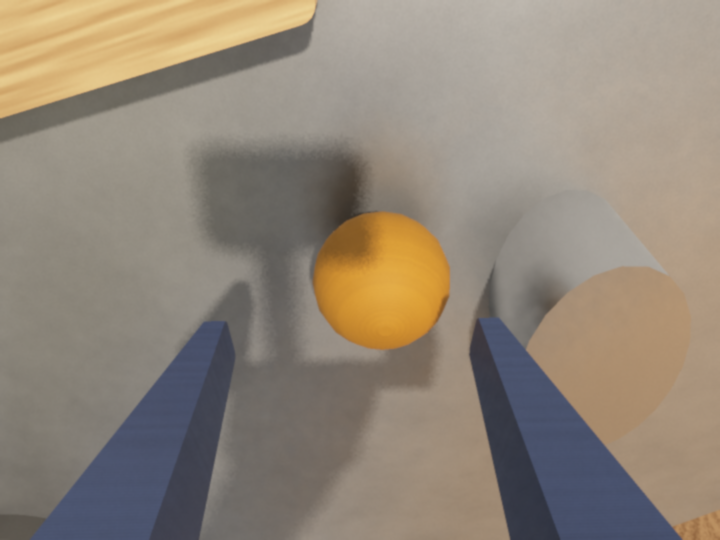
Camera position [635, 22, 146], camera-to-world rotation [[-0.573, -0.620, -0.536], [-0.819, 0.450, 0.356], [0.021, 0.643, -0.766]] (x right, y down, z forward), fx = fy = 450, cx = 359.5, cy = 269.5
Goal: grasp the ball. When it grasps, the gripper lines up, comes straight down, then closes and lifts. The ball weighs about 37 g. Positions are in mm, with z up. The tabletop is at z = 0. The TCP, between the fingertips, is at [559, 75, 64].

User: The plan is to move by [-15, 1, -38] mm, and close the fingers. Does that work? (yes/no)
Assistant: yes

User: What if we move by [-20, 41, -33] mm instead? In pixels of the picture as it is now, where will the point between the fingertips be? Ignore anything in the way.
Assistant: [295, 342]

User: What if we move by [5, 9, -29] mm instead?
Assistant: [319, 270]
